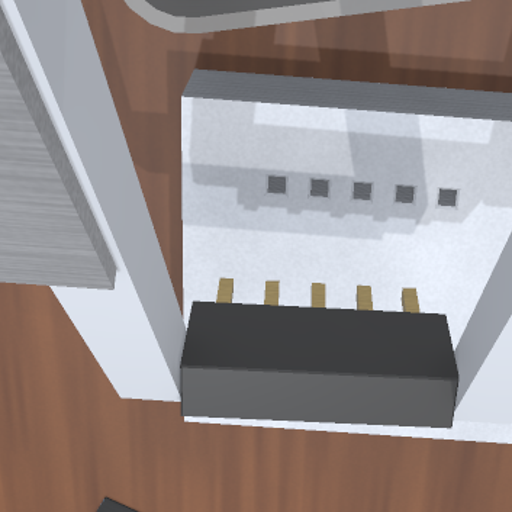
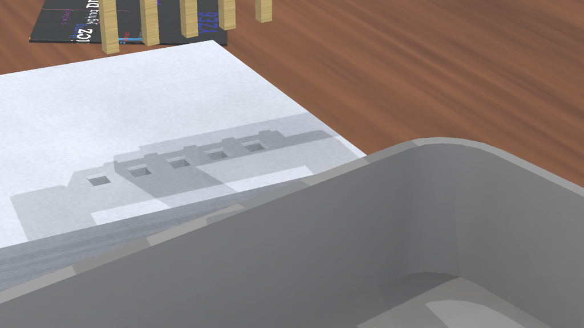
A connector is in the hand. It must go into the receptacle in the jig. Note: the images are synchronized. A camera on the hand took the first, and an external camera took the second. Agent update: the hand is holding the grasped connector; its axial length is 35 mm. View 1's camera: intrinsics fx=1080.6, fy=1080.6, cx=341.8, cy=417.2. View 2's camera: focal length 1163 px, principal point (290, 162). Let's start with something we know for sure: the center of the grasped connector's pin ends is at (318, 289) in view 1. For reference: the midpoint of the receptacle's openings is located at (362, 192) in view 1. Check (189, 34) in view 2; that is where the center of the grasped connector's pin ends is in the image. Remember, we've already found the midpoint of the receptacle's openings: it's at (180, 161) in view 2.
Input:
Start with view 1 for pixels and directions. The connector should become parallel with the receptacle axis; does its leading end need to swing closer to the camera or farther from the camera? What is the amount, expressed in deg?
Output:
1° farther
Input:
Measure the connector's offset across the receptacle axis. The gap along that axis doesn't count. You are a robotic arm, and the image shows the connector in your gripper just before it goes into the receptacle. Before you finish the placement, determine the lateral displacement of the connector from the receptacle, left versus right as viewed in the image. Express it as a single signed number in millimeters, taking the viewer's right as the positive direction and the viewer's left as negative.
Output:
-7.2 mm
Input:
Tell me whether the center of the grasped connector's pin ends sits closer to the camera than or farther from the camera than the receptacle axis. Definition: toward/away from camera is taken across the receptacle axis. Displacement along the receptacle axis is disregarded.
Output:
farther
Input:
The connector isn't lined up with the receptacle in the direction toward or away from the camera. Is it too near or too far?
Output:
Too far
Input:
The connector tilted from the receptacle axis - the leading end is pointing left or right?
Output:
left
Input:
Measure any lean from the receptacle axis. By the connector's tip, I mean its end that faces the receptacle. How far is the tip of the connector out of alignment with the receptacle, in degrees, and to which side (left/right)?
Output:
2 degrees, left
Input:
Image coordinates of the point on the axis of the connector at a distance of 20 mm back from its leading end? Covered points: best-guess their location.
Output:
(318, 346)
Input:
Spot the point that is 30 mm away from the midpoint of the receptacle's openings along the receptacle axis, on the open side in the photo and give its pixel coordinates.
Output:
(362, 260)
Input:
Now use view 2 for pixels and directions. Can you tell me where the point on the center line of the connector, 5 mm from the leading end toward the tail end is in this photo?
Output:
(188, 10)
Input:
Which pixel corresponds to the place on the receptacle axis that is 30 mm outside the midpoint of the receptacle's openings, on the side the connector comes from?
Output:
(179, 11)
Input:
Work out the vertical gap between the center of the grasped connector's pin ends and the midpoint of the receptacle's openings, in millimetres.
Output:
20.8
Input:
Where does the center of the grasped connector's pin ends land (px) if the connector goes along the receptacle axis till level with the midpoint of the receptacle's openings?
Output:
(189, 133)
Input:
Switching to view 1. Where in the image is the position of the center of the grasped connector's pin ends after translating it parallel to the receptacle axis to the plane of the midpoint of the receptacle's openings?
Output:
(321, 241)
